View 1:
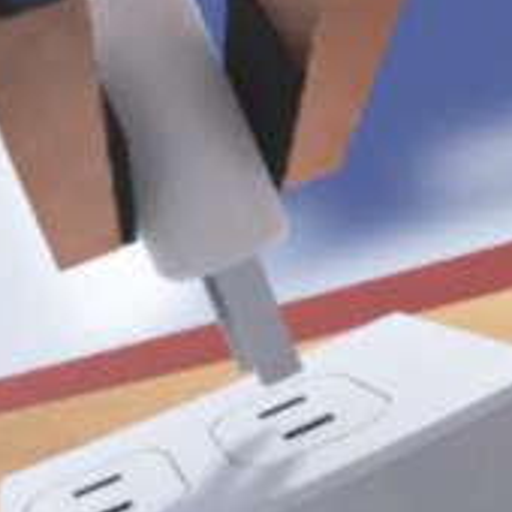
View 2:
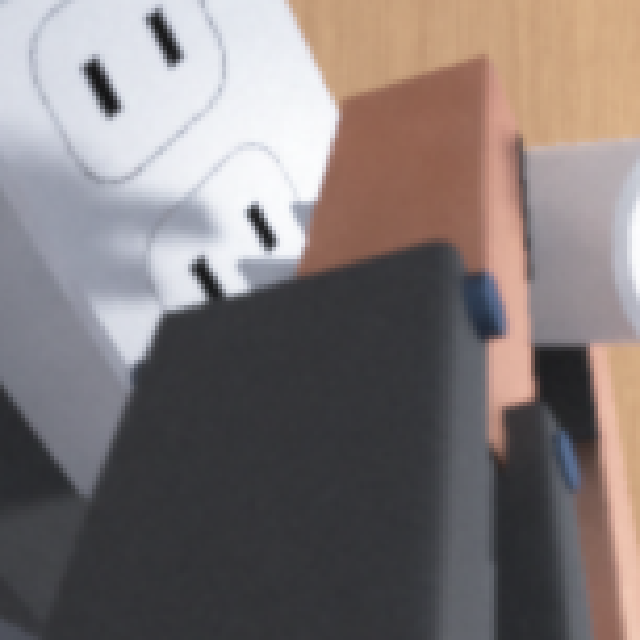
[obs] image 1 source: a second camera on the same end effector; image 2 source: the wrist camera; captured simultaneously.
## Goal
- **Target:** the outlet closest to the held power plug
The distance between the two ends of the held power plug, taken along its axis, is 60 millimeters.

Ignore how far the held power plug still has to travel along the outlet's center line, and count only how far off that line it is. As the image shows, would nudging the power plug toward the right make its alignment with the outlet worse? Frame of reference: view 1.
No
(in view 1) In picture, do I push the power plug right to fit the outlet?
Yes
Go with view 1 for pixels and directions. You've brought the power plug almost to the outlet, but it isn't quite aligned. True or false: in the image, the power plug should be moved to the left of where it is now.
False
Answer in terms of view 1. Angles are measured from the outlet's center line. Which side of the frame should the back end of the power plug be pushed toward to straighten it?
Right
